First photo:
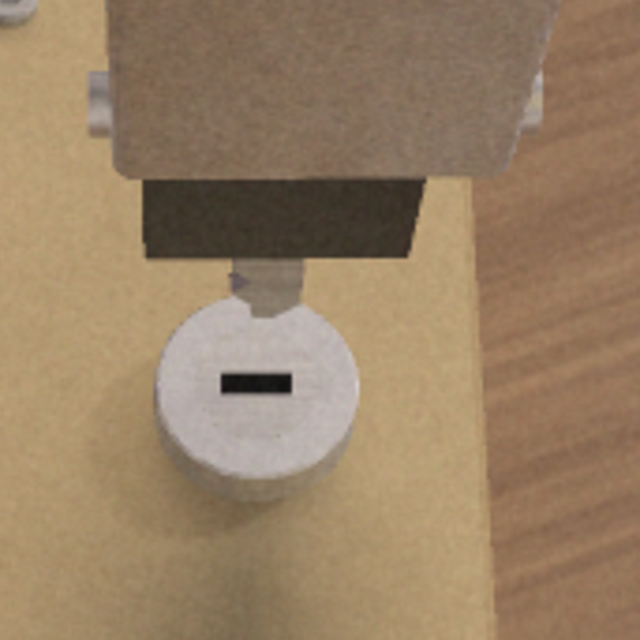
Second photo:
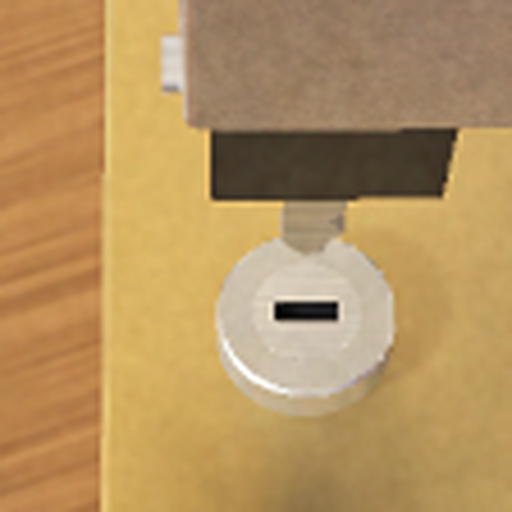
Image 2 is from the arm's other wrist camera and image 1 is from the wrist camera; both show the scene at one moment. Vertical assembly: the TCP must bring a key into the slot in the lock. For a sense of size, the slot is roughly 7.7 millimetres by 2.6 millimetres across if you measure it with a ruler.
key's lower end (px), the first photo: (262, 308)
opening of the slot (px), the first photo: (256, 383)
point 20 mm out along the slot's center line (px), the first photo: (264, 295)
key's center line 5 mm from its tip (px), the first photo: (264, 285)
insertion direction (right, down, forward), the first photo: [-0.01, 0.31, 0.95]
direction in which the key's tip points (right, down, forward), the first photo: [-0.01, 0.31, 0.95]
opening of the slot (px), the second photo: (306, 312)
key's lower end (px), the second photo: (312, 246)
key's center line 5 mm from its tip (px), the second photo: (314, 225)
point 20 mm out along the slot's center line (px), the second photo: (313, 235)
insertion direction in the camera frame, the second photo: [-0.01, 0.31, 0.95]
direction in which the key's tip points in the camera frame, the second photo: [-0.01, 0.32, 0.95]
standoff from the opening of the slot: 17 mm
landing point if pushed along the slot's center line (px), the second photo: (306, 312)
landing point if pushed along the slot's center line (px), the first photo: (256, 383)
